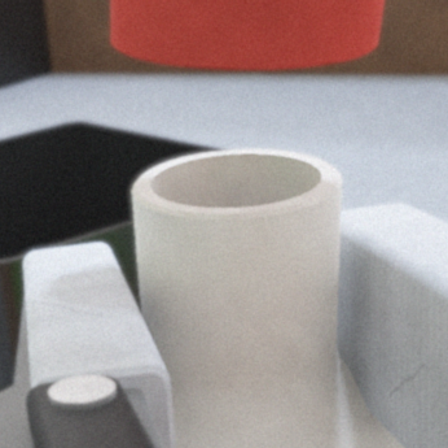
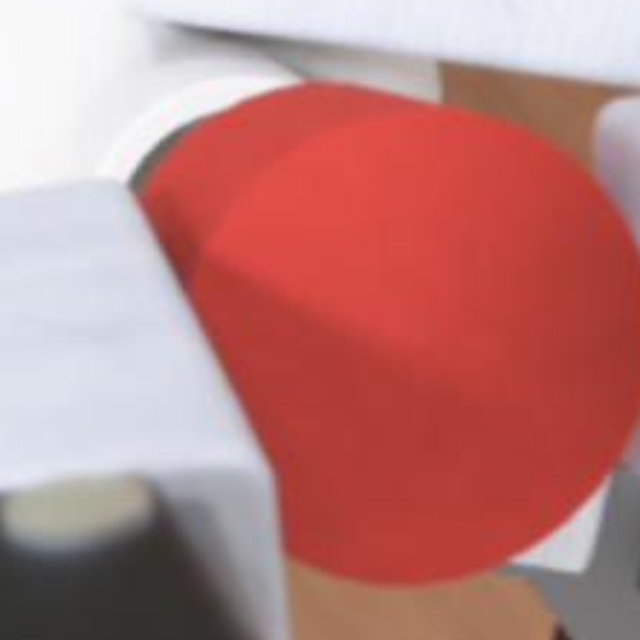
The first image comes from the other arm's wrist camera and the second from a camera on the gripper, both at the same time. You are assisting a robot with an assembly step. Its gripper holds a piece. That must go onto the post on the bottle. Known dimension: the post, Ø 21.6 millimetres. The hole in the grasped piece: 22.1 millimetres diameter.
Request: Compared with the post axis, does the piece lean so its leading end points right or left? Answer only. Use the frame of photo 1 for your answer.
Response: Left
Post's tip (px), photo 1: (234, 178)
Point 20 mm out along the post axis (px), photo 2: (298, 310)
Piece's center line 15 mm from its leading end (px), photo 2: (385, 331)
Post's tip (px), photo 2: (241, 234)
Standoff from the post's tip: 14 mm
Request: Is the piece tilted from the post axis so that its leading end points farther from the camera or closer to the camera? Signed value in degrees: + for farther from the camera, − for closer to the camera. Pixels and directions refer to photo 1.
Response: 1
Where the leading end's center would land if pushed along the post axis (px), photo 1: (242, 184)
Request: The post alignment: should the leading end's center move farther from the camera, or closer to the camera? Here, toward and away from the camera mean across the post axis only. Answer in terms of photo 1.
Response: Farther
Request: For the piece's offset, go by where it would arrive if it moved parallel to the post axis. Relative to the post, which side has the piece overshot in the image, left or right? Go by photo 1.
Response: Right
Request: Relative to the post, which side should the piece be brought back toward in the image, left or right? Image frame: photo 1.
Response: Left
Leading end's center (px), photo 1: (240, 41)
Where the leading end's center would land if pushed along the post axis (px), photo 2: (271, 233)
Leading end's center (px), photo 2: (314, 284)
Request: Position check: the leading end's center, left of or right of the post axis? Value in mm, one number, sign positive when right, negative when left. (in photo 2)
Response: 2
